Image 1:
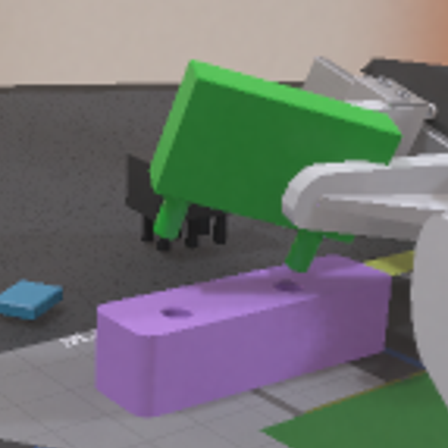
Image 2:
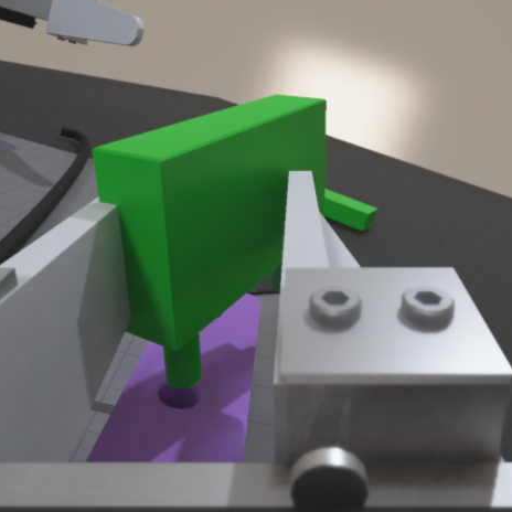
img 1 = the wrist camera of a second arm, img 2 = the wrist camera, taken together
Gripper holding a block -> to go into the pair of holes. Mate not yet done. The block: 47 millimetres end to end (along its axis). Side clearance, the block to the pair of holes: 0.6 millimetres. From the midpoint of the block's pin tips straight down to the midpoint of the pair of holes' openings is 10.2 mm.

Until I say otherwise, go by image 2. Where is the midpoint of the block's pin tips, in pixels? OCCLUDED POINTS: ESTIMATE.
(241, 326)
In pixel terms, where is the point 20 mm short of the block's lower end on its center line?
(237, 244)
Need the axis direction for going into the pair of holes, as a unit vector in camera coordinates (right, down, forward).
[-0.30, 0.94, 0.17]
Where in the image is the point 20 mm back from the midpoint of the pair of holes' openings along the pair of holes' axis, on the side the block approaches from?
(218, 267)
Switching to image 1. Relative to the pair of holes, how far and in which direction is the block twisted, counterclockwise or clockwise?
It's twisted 28° clockwise.
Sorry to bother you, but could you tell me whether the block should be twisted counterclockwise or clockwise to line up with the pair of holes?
Counterclockwise
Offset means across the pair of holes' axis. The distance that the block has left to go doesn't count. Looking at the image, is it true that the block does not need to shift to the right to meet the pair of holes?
No
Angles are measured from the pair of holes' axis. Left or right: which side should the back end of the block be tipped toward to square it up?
Left
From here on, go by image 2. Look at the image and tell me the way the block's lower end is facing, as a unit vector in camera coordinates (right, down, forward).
[0.00, 0.95, 0.33]
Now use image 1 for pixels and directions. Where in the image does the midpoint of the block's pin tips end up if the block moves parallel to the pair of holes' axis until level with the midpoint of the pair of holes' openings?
(228, 285)
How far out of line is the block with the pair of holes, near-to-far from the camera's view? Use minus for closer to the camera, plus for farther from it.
+10 mm
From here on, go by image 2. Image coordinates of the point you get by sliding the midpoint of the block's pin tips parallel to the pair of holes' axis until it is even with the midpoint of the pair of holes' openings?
(228, 366)
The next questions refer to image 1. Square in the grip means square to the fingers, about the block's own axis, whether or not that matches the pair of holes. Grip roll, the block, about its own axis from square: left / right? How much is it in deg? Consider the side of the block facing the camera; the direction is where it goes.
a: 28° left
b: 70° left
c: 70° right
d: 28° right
a
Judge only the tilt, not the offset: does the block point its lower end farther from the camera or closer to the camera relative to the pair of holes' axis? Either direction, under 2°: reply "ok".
Farther
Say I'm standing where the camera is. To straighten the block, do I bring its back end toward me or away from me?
Away
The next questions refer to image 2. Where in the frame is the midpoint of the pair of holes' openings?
(195, 345)
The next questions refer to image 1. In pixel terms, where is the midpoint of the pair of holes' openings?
(235, 298)
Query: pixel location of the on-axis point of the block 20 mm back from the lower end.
(257, 187)
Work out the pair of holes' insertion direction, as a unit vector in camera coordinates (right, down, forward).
[-0.01, 0.95, 0.30]
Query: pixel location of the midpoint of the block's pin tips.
(230, 250)
